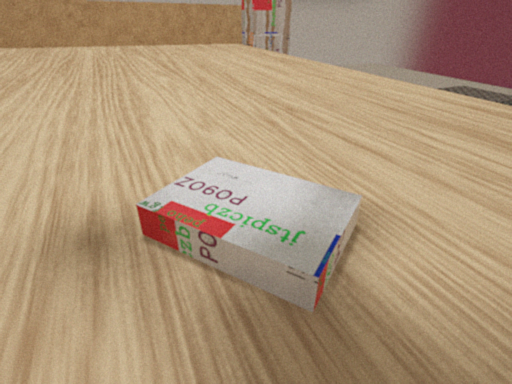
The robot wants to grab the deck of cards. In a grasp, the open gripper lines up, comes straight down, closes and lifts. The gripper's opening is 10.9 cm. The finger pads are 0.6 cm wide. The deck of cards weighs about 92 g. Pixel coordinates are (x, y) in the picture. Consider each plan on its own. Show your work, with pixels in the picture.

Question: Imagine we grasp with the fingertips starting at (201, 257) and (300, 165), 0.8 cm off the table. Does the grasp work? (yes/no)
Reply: Way in: clear.
The fingers overlap it by 1.1 cm from their tips.
Width at the pads: 6.6 cm
Once gripped, the pads press on it head-on.
Weight: about 92 g
Center of mass: (252, 215), 0.3 cm horizontally from the middle of where it's gripped
The pads can hold that.
Answer: yes

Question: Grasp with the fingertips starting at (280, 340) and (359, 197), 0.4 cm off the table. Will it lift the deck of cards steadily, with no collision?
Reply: Way in: clear.
The fingers overlap it by 1.5 cm from their tips.
Width at the pads: 6.5 cm
Once gripped, the pads press on it head-on.
Weight: about 92 g
Center of mass: (252, 215), 4.2 cm horizontally from the middle of where it's gripped
The pads can hold that.
Answer: Yes.

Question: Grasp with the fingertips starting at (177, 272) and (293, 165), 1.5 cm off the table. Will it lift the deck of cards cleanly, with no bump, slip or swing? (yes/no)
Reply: Way in: clear.
The fingers overlap it by 0.3 cm from their tips.
Width at the pads: 6.5 cm
Once gripped, the pads press on it head-on.
Weight: about 92 g
Center of mass: (252, 215), 0.1 cm horizontally from the middle of where it's gripped
The pads can hold that.
Answer: yes
